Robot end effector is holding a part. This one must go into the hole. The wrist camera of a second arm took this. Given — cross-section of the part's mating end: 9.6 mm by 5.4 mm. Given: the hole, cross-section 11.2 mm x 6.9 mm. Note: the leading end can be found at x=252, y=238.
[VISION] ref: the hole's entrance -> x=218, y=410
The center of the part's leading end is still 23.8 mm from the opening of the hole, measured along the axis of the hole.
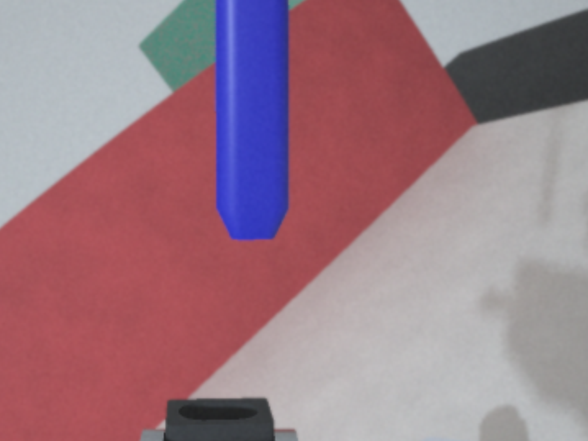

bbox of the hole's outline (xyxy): [178, 402, 258, 420]
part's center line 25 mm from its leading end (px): x=252, y=48
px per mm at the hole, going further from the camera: 2.5
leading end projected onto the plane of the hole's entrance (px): x=251, y=409
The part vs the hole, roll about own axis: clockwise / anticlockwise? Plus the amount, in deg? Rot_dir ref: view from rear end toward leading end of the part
anticlockwise, 5 degrees
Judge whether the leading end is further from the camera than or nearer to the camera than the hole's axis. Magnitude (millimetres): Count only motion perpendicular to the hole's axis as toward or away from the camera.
further, 0.5 mm
